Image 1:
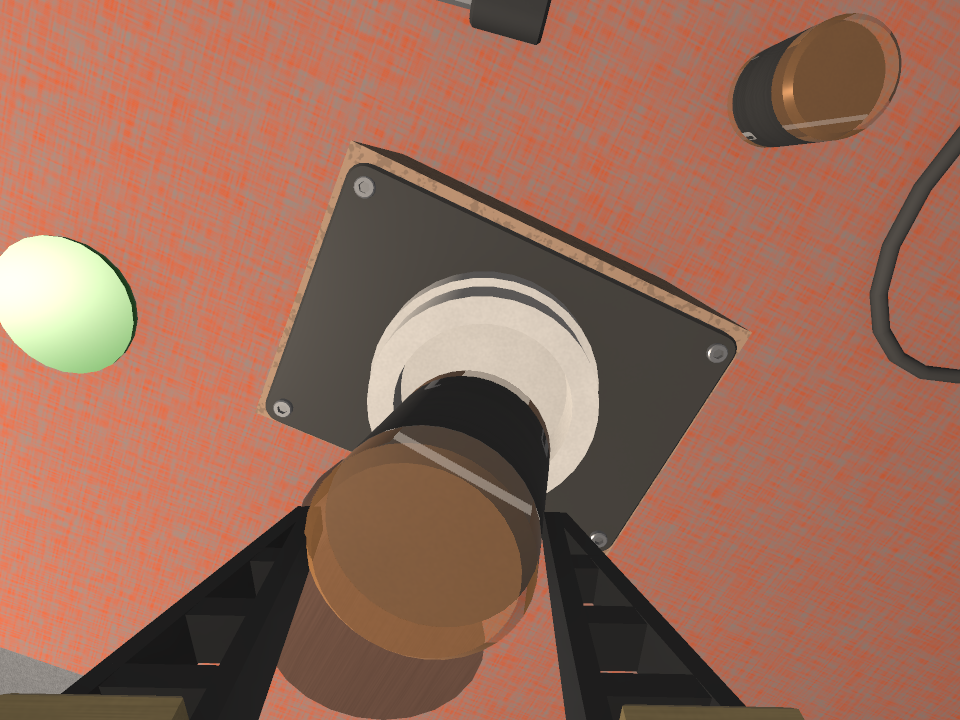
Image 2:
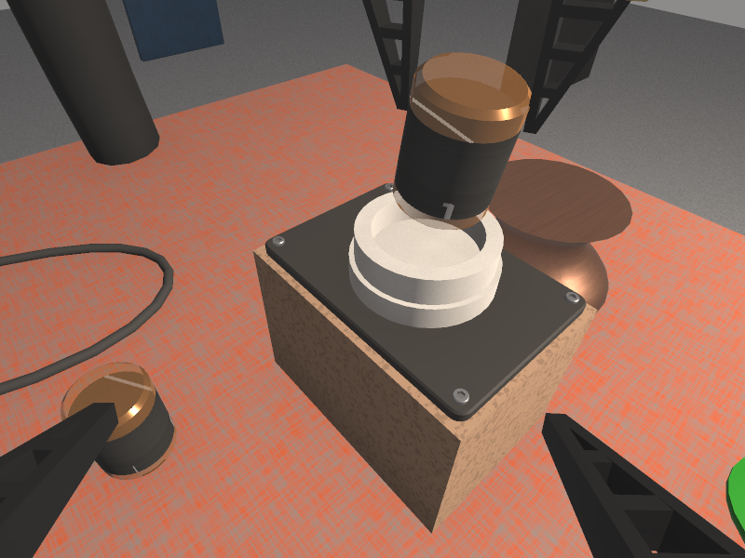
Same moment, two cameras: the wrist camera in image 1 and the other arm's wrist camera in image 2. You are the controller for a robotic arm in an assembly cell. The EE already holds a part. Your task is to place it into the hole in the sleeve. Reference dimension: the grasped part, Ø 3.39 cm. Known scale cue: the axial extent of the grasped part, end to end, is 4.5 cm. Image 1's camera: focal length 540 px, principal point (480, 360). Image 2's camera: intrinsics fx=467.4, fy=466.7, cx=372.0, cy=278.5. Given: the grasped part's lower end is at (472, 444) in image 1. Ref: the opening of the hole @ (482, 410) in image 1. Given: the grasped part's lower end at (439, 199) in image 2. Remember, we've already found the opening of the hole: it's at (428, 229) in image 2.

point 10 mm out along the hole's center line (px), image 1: (481, 429)
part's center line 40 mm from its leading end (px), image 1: (422, 546)
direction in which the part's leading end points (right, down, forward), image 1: [0.17, -0.22, 0.96]
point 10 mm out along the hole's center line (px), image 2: (431, 206)
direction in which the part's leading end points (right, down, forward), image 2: [-0.11, 0.61, 0.78]
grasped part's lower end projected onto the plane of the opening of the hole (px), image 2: (435, 226)
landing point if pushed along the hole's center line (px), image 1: (474, 420)

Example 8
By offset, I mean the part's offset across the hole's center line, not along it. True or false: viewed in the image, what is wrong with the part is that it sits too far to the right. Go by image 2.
True

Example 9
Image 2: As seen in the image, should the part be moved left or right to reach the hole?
Left

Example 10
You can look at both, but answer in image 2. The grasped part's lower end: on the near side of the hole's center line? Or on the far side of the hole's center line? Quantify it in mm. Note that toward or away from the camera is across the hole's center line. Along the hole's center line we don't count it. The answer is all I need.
far side, 2.1 mm

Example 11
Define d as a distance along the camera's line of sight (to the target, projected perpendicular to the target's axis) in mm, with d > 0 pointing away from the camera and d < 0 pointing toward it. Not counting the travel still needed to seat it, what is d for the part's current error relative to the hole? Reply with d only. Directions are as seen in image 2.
2.1

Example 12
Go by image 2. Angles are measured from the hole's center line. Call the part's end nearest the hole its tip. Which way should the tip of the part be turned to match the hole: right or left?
Right

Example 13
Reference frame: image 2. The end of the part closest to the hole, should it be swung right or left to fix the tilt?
It should be swung right.

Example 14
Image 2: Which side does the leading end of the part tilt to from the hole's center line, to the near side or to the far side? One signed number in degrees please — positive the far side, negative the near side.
7
